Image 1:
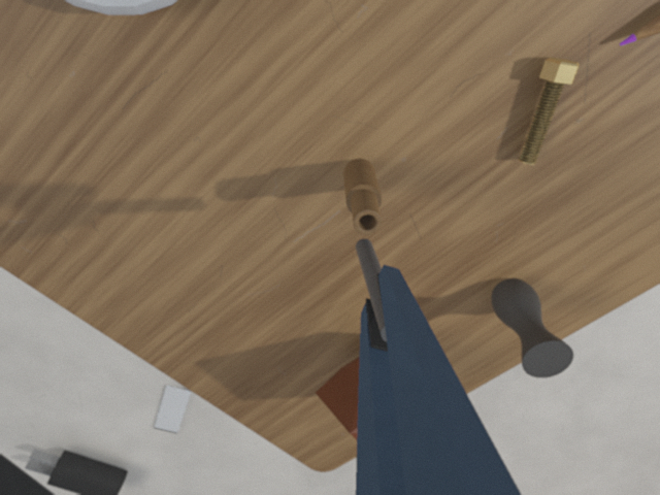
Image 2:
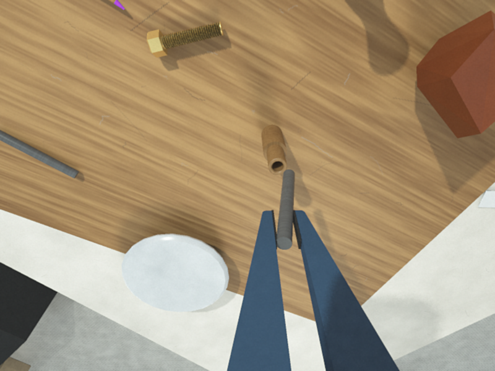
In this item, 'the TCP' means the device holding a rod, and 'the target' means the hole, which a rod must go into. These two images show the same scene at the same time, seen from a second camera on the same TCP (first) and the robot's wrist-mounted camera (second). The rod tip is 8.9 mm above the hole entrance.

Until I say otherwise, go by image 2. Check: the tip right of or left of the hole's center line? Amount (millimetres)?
Right, 5.2 mm
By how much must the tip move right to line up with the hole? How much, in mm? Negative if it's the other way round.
-5.2
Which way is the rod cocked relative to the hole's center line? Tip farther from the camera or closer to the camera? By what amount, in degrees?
Farther, 2°
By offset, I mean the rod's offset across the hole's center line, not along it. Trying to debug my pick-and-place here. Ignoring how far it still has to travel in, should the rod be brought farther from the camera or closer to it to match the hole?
Closer
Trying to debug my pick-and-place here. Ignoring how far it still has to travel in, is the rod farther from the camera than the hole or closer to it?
Farther
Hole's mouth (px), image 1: (367, 223)
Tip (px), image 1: (363, 246)
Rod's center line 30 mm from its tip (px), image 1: (376, 283)
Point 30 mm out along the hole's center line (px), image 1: (374, 266)
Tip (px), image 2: (289, 174)
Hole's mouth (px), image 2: (277, 166)
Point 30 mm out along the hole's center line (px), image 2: (283, 194)
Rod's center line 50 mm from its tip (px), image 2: (284, 231)
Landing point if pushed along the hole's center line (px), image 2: (287, 167)
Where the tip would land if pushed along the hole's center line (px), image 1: (362, 234)
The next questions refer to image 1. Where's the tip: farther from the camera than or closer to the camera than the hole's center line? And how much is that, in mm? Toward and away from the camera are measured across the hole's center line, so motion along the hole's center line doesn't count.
Farther, 4.7 mm
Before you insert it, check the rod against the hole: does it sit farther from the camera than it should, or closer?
Farther
